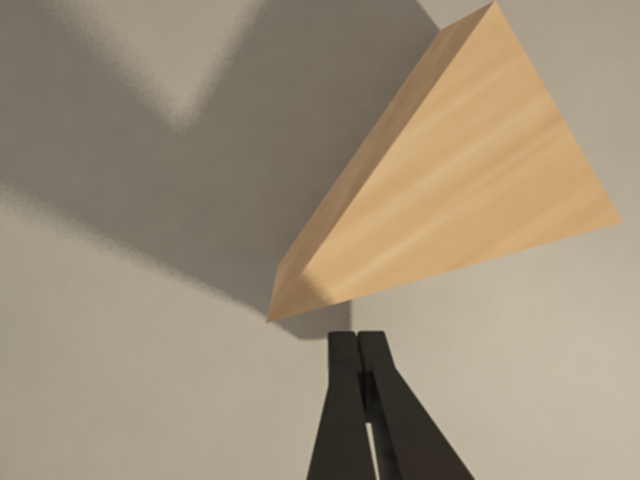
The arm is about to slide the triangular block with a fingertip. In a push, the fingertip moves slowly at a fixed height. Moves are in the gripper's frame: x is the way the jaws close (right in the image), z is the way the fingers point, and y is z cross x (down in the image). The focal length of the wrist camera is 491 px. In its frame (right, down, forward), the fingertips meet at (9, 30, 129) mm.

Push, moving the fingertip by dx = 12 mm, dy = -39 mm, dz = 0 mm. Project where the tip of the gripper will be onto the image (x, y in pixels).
(406, 206)

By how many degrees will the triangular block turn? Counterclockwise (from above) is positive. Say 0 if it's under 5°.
-16
